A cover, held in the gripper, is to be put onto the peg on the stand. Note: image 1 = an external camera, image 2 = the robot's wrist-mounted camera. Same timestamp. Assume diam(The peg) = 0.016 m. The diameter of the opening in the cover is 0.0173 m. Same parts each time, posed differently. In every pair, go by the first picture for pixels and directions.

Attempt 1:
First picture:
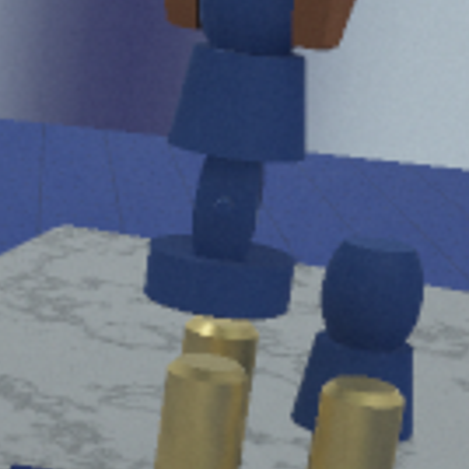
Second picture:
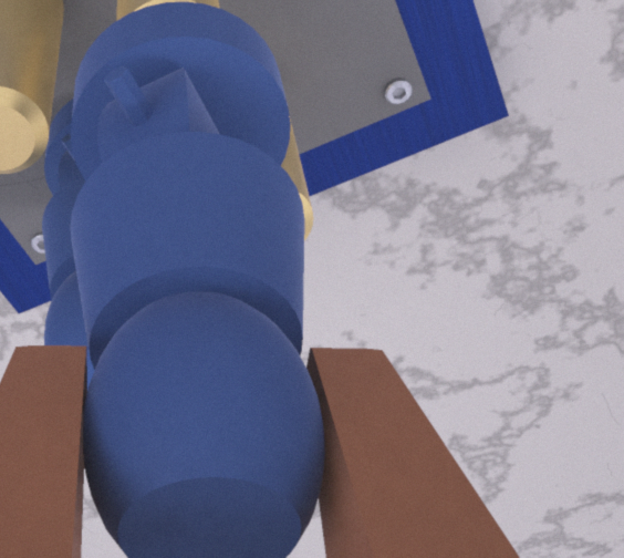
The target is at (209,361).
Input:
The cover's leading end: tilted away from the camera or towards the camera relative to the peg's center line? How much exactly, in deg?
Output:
0.0°

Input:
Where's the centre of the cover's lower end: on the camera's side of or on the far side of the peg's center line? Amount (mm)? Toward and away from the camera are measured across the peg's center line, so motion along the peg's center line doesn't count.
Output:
0.4 mm to the far side
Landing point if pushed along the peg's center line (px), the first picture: (207,361)

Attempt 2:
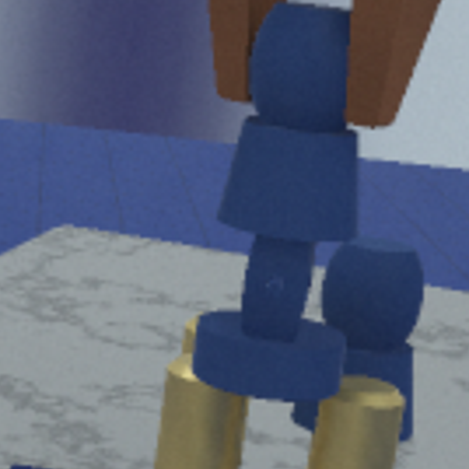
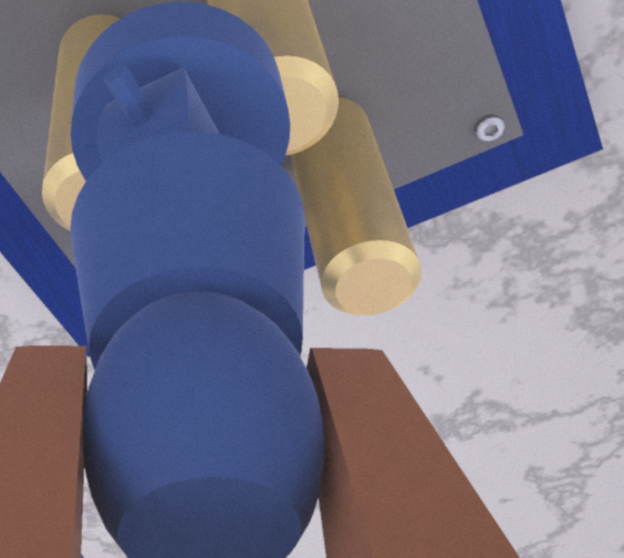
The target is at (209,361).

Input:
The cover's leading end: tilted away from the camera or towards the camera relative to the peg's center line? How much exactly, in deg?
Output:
0.0°

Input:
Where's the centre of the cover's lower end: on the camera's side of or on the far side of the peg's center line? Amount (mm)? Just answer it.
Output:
10.2 mm to the camera's side
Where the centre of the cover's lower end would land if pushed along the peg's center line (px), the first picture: (264,383)

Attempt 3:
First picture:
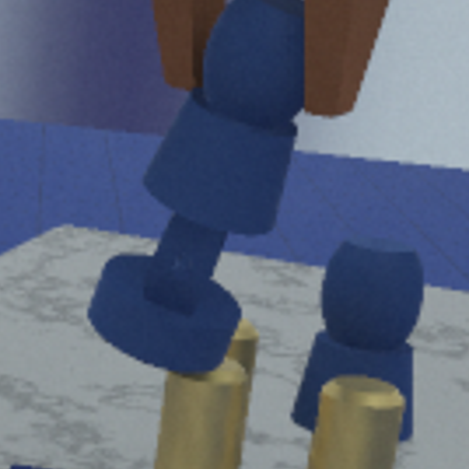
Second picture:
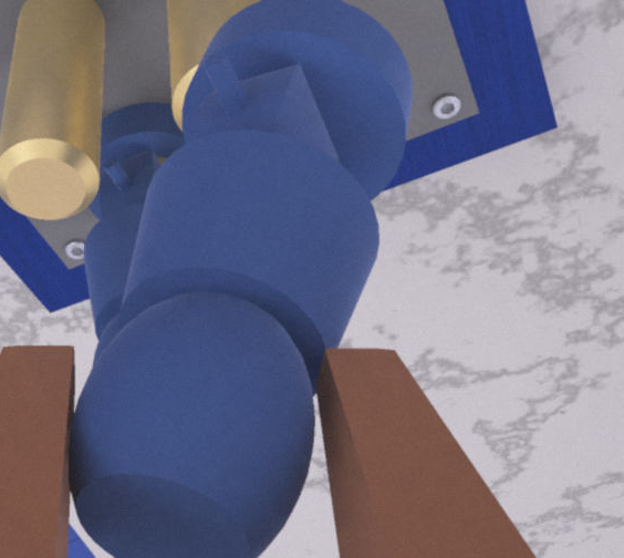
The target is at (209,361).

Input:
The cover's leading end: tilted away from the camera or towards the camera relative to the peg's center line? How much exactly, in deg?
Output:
11.2° away
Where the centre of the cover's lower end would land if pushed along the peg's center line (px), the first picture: (153,355)

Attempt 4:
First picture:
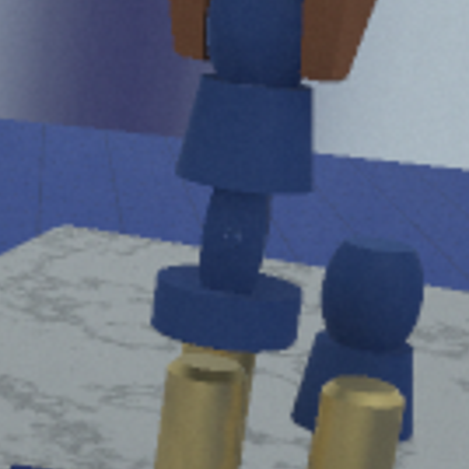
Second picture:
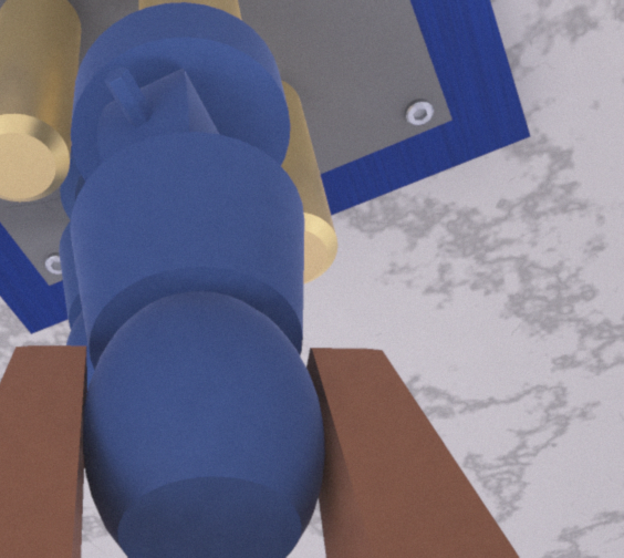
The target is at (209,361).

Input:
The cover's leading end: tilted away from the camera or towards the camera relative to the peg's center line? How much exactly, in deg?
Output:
0.0°

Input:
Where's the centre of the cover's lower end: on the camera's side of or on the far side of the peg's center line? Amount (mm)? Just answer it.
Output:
2.7 mm to the camera's side
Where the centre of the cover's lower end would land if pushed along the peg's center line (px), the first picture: (218,366)
